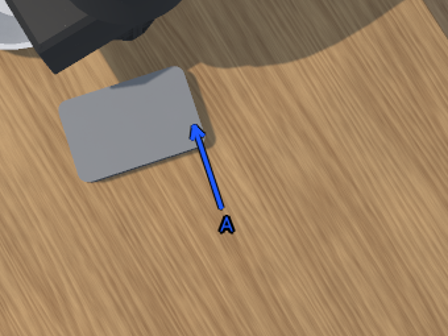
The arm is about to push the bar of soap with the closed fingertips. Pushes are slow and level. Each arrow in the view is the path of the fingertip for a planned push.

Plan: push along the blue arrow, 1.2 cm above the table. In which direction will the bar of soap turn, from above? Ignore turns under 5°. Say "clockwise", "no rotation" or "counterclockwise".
counterclockwise

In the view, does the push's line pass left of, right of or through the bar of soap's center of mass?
Right of it

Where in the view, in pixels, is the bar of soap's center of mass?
[131, 125]

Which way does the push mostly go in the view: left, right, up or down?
up

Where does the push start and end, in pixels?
From [221, 207] to [194, 126]
